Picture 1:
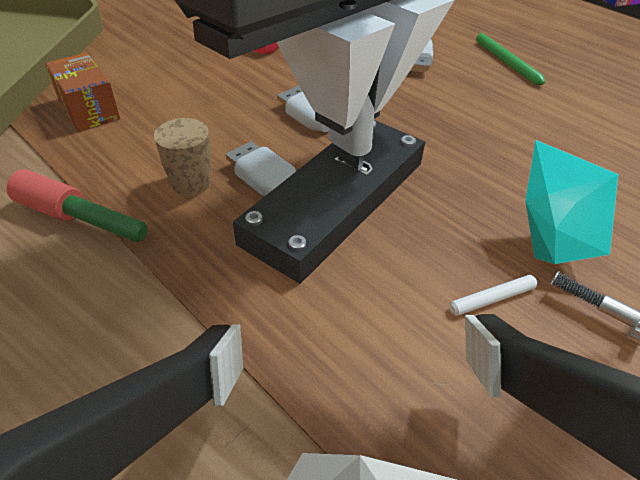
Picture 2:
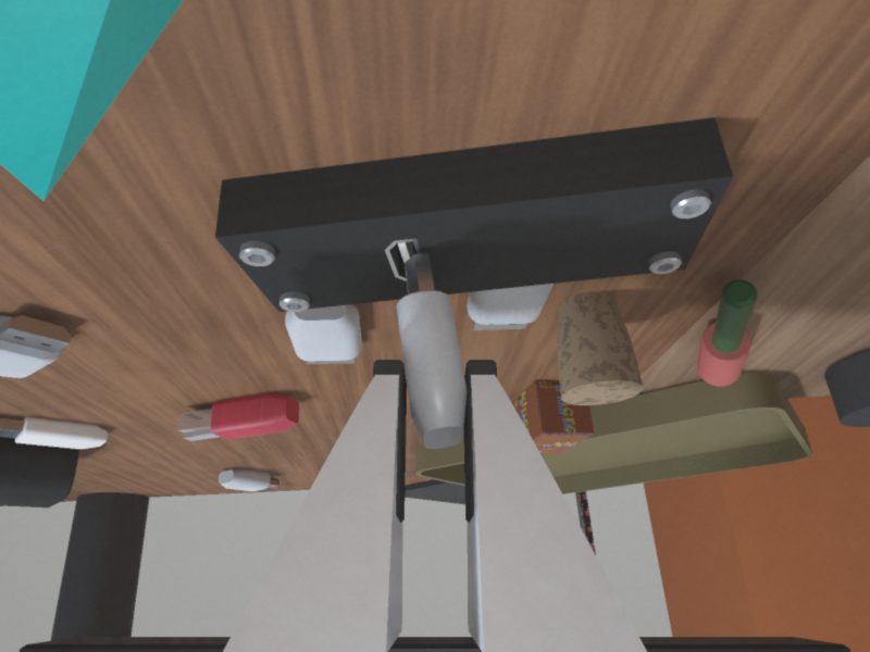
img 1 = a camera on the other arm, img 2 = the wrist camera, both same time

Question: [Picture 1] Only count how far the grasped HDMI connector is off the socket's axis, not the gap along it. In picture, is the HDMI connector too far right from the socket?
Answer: No
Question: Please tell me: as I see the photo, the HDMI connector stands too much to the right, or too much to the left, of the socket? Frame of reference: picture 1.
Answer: Too much to the left
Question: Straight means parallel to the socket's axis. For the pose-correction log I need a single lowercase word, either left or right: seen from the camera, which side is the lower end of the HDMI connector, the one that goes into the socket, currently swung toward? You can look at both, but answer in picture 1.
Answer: right
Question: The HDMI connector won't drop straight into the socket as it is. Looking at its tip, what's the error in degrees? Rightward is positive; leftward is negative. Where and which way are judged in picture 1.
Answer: +2°
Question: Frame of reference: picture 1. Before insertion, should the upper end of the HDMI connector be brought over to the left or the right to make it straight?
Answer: right
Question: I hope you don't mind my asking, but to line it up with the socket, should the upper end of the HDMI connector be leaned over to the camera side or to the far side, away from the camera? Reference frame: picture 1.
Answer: Far side
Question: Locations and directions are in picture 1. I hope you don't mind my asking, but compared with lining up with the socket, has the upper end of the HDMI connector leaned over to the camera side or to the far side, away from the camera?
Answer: Camera side
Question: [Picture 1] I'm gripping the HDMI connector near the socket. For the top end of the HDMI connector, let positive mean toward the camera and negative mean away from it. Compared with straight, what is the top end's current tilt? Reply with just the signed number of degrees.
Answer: 6
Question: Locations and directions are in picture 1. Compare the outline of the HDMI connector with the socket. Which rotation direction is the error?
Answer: Clockwise
